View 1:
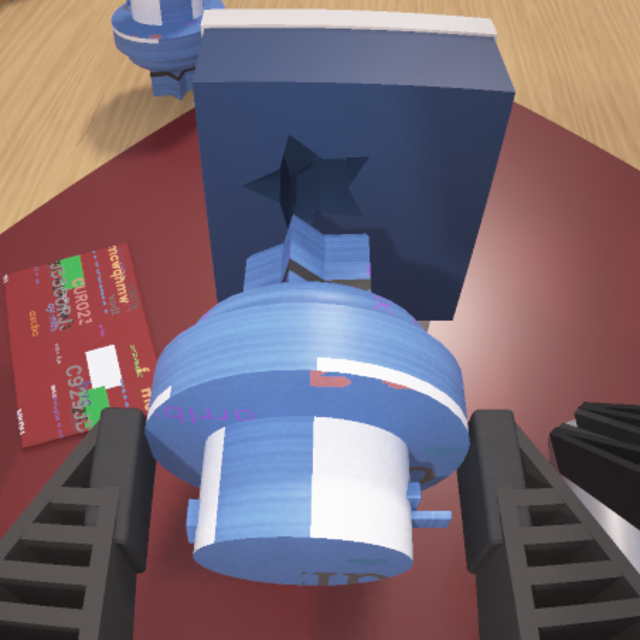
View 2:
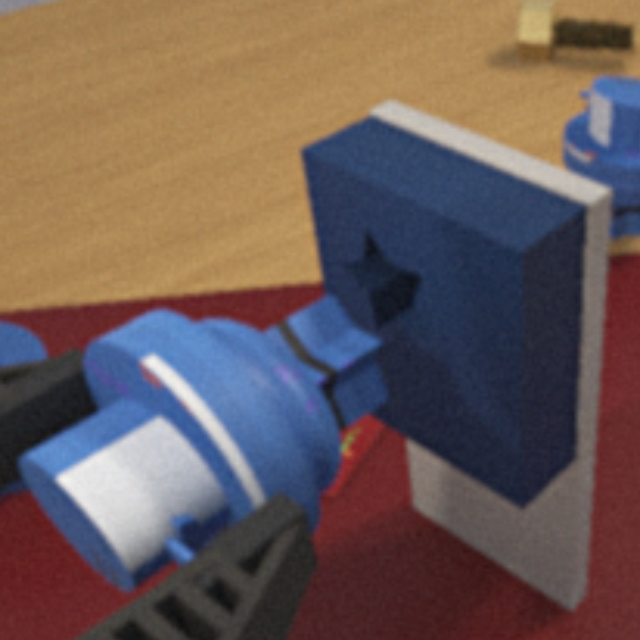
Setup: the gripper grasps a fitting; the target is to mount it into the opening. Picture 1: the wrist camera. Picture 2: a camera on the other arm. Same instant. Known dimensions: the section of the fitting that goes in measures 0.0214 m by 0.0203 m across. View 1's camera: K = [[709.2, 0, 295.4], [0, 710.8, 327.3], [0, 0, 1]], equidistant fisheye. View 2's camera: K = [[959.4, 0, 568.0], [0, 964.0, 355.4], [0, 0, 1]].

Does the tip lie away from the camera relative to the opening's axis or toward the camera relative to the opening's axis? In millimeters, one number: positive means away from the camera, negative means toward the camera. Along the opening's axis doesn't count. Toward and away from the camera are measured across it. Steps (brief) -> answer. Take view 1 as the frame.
View 1: tip at [312, 257], opening at [310, 186]
View 2: tip at [352, 348], opening at [386, 288]
Let g be the gap along the axis, d the offset away from view 1's camera, and s the offset to the right in view 1
s ≈ 0.3 mm
In view 1 it looks 12.1 mm out along the axis: 0.67 g + 0.74 d = 12.1
In view 2 it looks 5.7 mm across the axis (down is positive): 0.74 d + 0.67 s = 5.7
Solving: g = 9.9 mm, d = 7.4 mm
Answer: 7.4

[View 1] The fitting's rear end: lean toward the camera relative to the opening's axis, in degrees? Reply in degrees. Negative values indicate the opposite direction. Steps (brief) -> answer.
Tip at [312, 257]
50 mm back along its center line: [303, 538]
If it were straight, that would be at [314, 539]
The difference has a component of 0.9 px toward the camera
At about 2.48 px/mm, that's 0.9 / 2.48 = 0.4 mm
Its rear end leans asin(0.4 / 50) = 0° that way
Answer: 0

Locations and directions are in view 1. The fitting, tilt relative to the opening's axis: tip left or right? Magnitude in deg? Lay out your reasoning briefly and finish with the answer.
Tip at [312, 257]
50 mm back along its center line: [303, 538]
If it were straight, that would be at [314, 539]
The difference has a component of 10.3 px left
At about 7.52 px/mm, that's 10.3 / 7.52 = 1.4 mm
Its rear end leans asin(1.4 / 50) = 2° that way, so its tip points right
Answer: Right, 2 degrees
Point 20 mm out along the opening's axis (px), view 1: [311, 273]
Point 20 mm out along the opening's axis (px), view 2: [301, 343]
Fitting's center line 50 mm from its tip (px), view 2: [97, 510]
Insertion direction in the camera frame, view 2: [0.60, -0.50, 0.62]
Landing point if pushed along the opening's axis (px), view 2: [392, 321]
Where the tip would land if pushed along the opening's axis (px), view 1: [312, 217]
